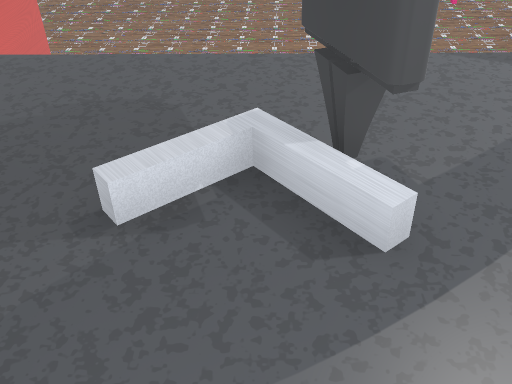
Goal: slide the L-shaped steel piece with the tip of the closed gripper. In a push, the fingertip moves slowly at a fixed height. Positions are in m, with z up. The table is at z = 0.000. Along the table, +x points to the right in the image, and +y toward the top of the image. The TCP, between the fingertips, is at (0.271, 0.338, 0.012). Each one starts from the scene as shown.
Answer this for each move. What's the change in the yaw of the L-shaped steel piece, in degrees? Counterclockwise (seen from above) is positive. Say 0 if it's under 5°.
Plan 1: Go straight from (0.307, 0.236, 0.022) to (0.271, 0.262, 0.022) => 0
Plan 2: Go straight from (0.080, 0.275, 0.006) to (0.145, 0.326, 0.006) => -16
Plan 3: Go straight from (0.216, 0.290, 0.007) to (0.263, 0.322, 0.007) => 12
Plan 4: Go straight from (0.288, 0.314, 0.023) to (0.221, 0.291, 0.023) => -21
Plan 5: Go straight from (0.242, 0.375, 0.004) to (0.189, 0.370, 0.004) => 15
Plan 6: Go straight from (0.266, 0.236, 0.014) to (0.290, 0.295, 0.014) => 25
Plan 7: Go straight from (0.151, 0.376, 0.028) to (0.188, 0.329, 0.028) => 0
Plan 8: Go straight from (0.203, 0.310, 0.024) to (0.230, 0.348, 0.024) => 0
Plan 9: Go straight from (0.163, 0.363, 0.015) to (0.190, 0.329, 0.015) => 0
